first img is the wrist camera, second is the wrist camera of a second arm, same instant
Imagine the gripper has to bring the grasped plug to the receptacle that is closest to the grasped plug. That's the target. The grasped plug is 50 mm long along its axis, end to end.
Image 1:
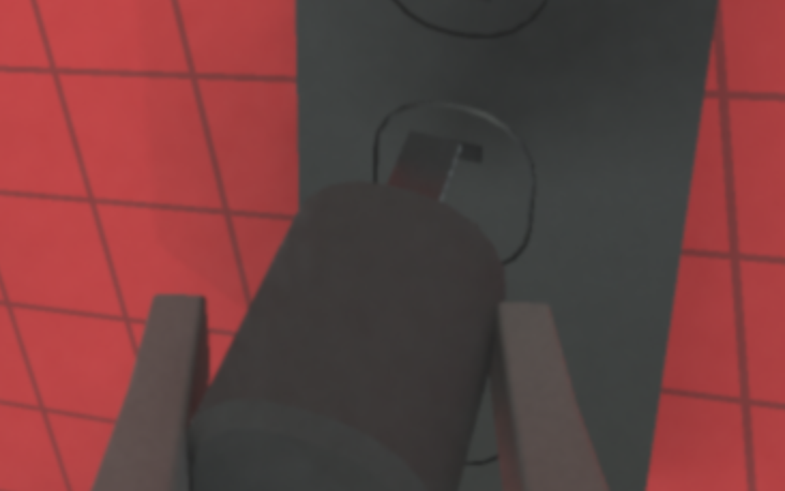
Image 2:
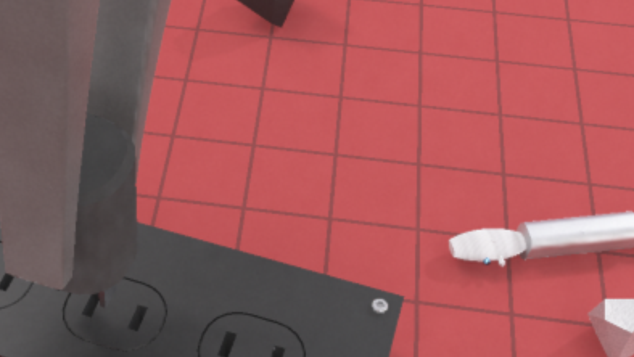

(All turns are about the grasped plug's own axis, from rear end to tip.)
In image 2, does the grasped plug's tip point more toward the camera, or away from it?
Away
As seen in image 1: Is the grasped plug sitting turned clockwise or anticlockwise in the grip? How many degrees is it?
Clockwise, 3°
